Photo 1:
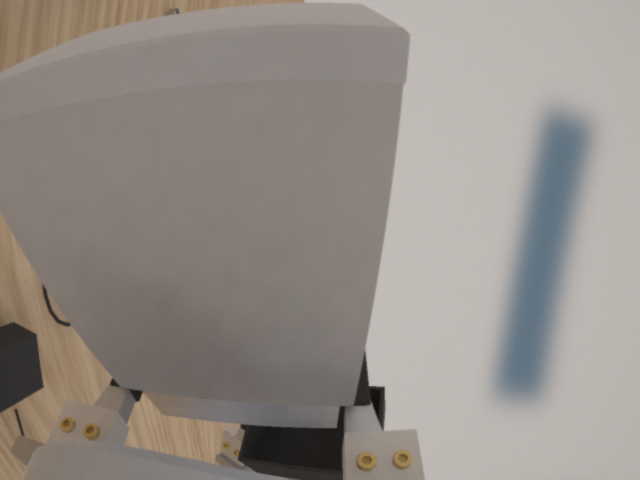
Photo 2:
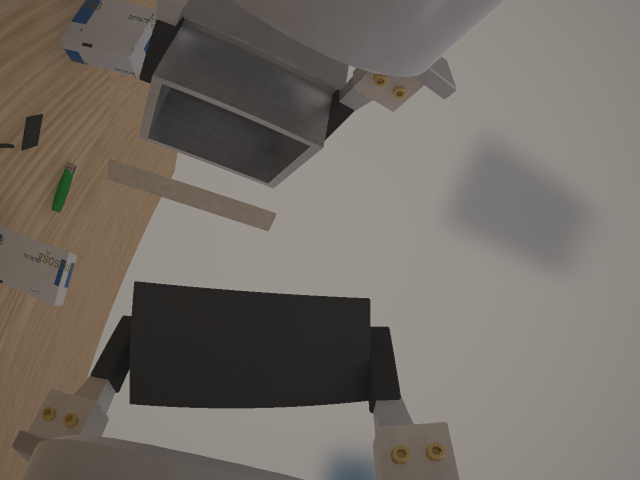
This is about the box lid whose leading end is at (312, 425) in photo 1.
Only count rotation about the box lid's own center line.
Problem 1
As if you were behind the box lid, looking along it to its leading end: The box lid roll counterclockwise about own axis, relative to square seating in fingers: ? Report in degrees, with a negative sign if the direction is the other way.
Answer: -24
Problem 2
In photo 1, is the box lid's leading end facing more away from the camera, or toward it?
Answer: toward
